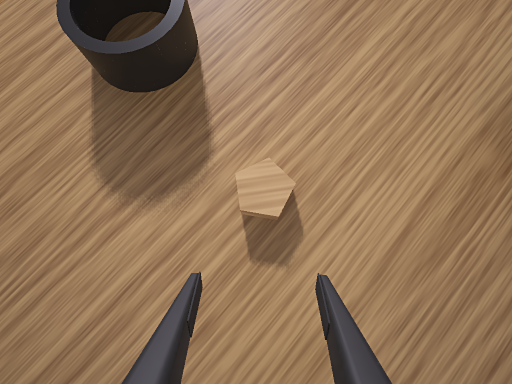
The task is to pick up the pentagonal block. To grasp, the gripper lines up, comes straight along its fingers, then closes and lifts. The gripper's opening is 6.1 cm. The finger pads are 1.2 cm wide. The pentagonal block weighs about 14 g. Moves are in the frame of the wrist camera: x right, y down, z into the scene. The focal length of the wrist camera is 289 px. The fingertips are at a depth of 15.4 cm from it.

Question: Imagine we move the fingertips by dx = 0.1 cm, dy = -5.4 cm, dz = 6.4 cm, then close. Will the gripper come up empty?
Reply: No.

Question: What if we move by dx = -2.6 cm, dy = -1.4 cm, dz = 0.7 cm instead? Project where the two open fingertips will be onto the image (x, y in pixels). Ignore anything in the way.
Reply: [158, 250] and [267, 252]

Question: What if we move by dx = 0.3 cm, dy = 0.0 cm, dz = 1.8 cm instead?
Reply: [212, 270] and [314, 271]

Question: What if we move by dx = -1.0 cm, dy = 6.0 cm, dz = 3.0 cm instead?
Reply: [194, 359] and [290, 360]

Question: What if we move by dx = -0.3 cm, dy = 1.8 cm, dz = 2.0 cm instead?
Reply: [203, 299] and [305, 300]

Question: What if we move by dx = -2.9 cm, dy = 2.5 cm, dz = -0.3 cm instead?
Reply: [145, 329] and [262, 331]

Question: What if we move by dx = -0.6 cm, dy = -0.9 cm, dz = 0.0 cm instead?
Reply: [191, 263] and [305, 264]

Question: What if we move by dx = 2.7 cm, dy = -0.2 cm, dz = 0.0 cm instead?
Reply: [252, 275] and [367, 277]

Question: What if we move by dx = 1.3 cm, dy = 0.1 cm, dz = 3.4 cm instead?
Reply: [231, 265] and [325, 266]
